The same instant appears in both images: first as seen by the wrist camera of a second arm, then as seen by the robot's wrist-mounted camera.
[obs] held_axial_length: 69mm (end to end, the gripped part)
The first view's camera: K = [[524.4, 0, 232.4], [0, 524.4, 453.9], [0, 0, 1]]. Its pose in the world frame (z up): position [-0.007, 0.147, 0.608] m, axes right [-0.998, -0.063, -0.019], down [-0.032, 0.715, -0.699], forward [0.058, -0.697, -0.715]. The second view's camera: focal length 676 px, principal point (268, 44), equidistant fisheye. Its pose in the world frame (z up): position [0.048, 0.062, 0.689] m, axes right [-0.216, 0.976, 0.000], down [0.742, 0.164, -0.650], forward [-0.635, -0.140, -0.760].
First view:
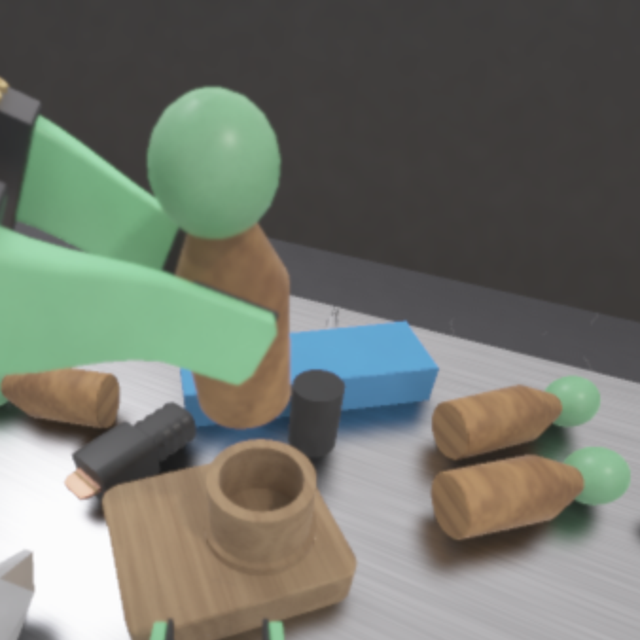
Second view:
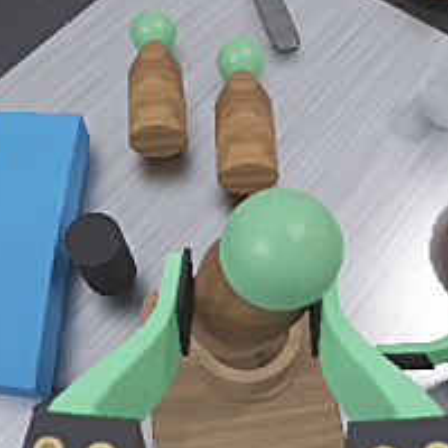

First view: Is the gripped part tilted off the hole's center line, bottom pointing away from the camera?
yes

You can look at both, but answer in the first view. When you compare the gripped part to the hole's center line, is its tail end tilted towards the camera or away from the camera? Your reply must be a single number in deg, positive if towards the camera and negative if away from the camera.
+13

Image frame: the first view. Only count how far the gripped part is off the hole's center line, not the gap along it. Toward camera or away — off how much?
1.5 mm away from the camera.

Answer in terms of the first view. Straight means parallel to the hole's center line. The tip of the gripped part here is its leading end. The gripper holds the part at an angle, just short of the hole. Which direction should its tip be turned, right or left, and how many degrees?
Left, 4 degrees

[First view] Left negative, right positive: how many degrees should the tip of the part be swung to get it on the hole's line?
-4°
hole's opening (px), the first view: (261, 477)
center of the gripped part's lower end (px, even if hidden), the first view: (244, 391)
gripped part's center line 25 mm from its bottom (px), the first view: (234, 319)
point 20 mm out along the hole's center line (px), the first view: (262, 428)
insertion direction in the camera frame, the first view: [0.02, 0.70, 0.72]
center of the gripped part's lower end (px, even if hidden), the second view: (231, 312)
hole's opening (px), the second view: (245, 329)
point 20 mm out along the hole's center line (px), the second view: (243, 308)
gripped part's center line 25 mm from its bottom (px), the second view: (248, 290)
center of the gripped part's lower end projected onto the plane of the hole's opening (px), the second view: (236, 344)
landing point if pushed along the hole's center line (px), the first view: (244, 473)
